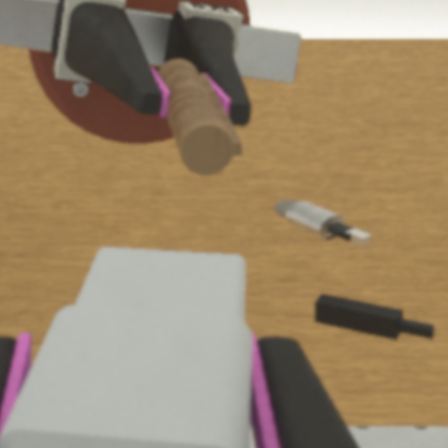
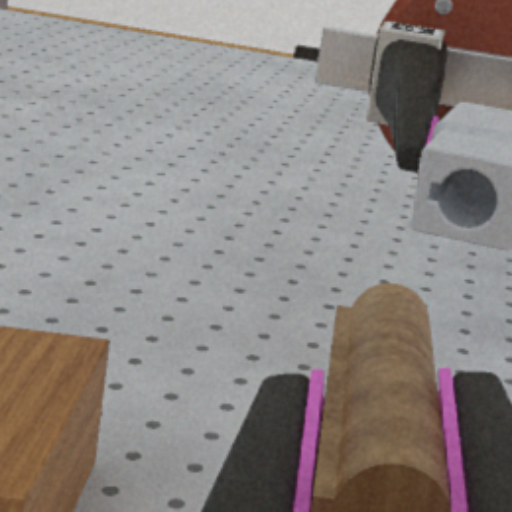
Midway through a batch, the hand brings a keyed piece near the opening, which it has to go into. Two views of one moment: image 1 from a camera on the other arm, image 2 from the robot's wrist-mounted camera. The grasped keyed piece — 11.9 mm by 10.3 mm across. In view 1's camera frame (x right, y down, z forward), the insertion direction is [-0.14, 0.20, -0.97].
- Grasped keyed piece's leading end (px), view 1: (206, 150)
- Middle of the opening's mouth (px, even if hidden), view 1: (170, 306)
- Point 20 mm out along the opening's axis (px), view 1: (185, 243)
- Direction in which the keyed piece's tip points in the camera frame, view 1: [0.09, 0.23, -0.97]
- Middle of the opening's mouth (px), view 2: (466, 199)
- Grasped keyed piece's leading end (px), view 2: (388, 322)
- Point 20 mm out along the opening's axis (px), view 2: (447, 229)
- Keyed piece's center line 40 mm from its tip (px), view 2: (390, 482)
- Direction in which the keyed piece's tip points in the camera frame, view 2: [-0.02, -0.09, 1.00]
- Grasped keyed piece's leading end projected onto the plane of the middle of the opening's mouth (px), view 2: (467, 199)
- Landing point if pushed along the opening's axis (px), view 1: (169, 307)
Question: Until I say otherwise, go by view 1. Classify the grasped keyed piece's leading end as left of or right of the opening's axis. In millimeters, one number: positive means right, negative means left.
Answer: 0
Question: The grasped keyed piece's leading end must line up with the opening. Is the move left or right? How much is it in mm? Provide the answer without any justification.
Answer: 0 mm
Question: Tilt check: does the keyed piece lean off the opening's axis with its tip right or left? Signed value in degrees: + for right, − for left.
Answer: 13
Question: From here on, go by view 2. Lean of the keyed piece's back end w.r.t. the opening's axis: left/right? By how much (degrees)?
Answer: Right, 13 deg
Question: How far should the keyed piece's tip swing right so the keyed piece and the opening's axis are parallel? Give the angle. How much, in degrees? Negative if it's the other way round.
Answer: 13
